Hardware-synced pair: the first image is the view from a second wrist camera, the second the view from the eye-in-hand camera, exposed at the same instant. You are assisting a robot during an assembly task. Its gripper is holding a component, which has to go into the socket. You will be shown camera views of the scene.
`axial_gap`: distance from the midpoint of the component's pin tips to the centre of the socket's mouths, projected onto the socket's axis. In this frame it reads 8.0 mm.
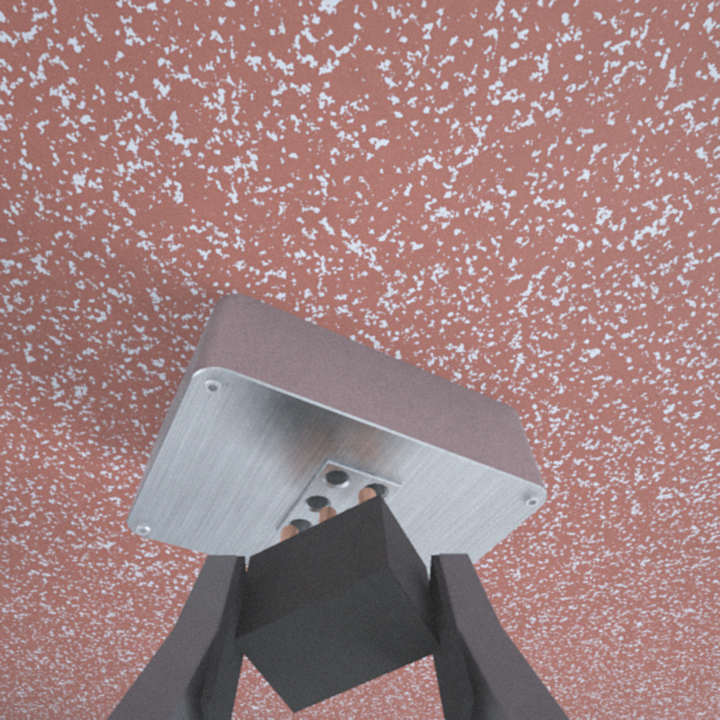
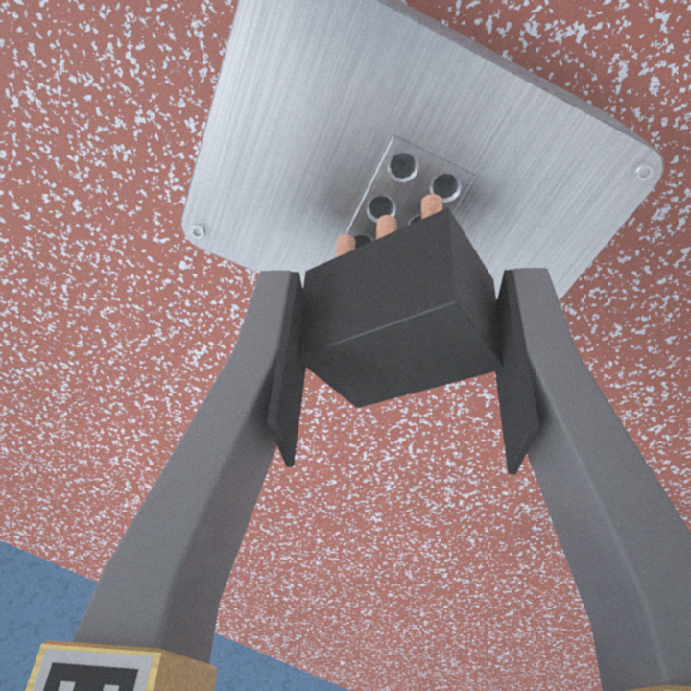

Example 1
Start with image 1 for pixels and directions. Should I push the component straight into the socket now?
Not yet. Tilt the component's tail end 18 degrees away from the camera, pivoting on its leading end. Turn it 33 degrees counterclockwise, as seen from its tail end. Move the component 1 mm left and 2 mm away from the camera. Then push it straight in.
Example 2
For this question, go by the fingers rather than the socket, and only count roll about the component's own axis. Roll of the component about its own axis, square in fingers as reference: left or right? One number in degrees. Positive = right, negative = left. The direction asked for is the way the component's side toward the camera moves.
-30
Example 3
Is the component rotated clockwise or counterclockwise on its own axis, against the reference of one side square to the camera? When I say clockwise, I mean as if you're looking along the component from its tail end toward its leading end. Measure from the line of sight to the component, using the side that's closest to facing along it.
Counterclockwise
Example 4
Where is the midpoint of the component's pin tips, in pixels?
(338, 529)
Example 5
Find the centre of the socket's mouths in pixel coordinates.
(336, 510)
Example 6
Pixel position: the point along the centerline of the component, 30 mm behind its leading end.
(338, 615)
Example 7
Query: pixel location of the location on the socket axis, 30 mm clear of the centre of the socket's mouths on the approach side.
(335, 612)
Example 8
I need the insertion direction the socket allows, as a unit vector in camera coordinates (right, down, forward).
[-0.02, -0.62, 0.79]
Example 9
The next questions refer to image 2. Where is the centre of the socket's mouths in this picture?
(401, 218)
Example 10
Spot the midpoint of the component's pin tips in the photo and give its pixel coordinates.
(398, 238)
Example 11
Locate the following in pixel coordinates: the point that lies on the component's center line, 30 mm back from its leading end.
(398, 333)
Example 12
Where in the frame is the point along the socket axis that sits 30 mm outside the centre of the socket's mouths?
(402, 273)
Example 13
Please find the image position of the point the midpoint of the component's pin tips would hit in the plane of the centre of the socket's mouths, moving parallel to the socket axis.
(398, 225)
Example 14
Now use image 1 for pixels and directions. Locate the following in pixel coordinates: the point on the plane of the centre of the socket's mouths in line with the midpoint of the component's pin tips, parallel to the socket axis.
(339, 505)
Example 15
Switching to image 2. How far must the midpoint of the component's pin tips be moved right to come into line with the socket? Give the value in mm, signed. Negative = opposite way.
1
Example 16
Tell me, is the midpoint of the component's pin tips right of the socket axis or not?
No
